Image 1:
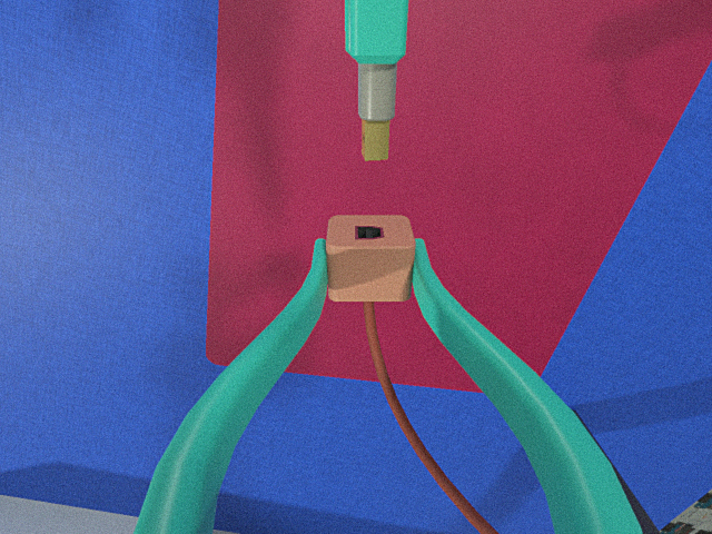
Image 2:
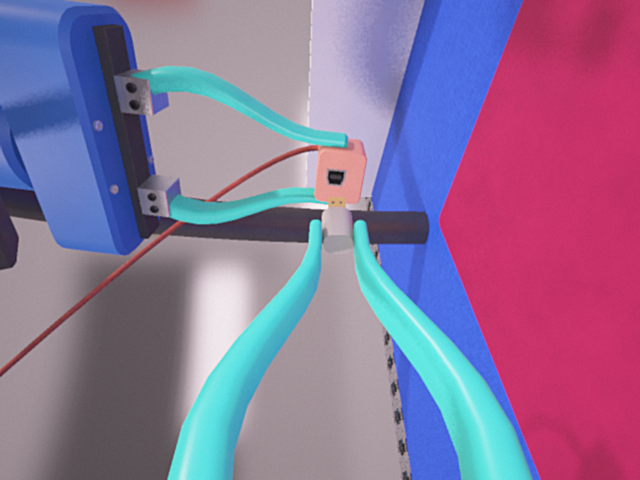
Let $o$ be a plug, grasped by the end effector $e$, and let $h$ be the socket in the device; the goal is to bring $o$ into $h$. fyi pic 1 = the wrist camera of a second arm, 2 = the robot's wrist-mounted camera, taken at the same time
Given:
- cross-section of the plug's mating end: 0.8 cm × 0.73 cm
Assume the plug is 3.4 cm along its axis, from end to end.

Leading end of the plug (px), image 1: [374, 157]
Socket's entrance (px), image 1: [369, 232]
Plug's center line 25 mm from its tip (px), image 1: [377, 67]
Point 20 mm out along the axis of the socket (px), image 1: [370, 176]
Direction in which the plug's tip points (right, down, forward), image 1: [0.00, 0.85, 0.53]
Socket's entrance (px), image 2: [335, 177]
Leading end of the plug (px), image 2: [336, 203]
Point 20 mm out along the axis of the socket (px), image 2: [336, 195]
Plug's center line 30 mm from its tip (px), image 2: [337, 239]
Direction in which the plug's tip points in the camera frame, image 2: [0.02, -0.56, 0.83]
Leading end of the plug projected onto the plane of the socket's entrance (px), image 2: [335, 179]
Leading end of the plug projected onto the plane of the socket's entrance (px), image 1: [373, 232]
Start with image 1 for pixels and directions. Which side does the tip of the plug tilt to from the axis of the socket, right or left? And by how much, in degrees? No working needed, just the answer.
0°
